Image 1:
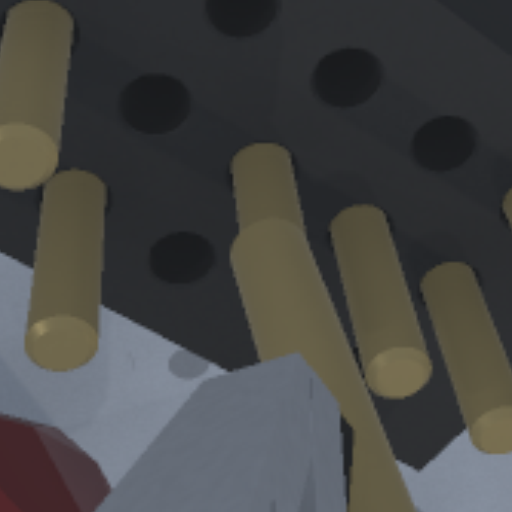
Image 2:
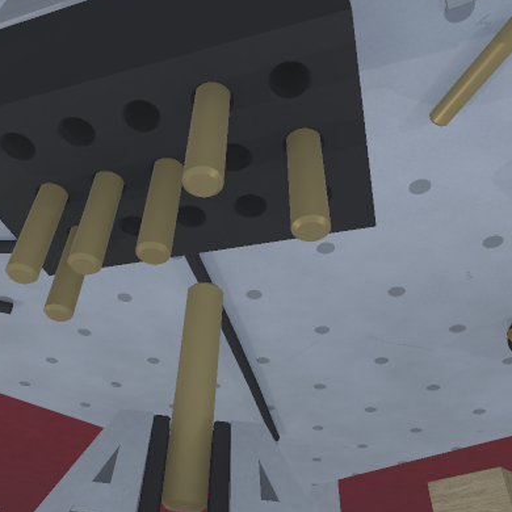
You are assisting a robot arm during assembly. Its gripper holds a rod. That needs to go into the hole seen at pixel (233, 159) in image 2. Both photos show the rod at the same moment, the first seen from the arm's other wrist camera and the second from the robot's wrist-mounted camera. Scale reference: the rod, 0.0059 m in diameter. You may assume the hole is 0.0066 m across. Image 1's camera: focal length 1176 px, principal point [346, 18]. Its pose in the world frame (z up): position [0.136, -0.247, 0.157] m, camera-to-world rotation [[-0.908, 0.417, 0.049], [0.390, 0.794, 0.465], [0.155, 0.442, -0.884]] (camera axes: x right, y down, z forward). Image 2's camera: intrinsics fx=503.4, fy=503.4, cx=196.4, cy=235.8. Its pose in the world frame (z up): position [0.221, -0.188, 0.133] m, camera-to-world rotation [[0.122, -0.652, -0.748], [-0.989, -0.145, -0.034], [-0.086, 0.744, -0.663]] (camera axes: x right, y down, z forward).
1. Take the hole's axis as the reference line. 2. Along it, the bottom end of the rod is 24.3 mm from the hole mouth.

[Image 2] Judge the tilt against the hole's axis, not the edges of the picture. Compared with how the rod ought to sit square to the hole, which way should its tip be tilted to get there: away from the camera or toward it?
Away from the camera

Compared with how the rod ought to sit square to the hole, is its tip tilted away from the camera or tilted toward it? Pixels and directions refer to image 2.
Toward it

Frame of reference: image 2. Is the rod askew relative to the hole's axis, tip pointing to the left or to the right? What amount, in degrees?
right, 0.7°

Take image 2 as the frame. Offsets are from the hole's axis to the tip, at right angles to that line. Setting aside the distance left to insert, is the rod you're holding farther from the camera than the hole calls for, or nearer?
Farther

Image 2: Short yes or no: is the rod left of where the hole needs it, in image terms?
Yes
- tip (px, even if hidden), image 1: [267, 246]
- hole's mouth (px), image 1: [155, 106]
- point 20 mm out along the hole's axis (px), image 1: [158, 234]
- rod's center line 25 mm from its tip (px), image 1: [352, 490]
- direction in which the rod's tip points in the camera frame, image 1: [-0.26, -0.39, 0.88]
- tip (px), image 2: [206, 288]
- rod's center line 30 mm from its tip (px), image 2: [185, 488]
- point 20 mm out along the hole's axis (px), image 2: [228, 239]
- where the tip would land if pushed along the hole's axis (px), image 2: [215, 188]
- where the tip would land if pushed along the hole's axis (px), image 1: [242, 89]

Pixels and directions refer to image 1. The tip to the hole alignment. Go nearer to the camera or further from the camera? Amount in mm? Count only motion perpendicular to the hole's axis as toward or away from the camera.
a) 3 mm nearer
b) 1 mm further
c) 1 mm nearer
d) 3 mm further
b

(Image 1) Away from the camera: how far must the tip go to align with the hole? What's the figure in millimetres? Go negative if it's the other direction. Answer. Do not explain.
1
